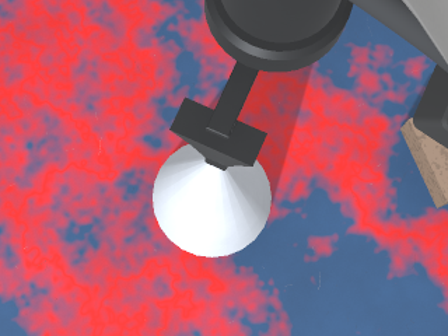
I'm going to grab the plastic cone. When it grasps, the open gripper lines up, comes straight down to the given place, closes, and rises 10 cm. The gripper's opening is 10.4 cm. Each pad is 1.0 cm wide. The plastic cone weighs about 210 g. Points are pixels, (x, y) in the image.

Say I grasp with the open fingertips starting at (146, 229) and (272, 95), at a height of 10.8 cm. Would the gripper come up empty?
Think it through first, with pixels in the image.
Way in: clear.
The fingers overlap it by 2.7 cm from their tips.
Width at the pads: 1.9 cm
Once gripped, the pads press on it about 15° from head-on.
Weight: about 210 g
Center of mass: (213, 188), 0.5 cm horizontally from the middle of where it's gripped
The pads can hold that.
Answer: No.
